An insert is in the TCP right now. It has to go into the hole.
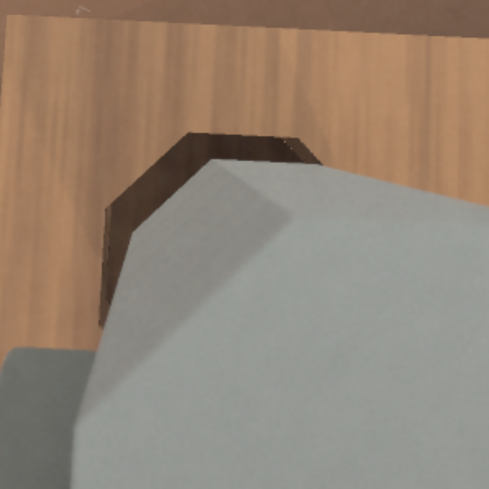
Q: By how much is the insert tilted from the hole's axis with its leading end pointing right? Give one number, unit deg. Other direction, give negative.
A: 0
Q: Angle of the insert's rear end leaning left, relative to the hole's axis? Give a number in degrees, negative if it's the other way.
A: 0
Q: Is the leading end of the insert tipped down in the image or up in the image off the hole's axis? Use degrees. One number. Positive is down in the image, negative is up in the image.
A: 0
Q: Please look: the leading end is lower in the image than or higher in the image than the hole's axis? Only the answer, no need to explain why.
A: Lower
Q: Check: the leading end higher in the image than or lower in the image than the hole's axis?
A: Lower
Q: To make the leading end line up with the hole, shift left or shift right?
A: Left
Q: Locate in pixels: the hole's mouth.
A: [238, 273]
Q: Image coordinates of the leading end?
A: [259, 294]
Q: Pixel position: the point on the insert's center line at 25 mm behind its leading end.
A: [276, 323]
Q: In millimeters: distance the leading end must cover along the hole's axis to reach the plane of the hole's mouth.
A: Hard to tell when looking along the axis: probably 5 to 24 mm. A look from the side would settle it.
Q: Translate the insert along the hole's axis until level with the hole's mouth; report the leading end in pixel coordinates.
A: [251, 281]
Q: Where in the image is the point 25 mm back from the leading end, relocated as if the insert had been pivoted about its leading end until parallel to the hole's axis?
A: [278, 323]
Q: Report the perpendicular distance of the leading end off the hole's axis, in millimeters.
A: 2.2
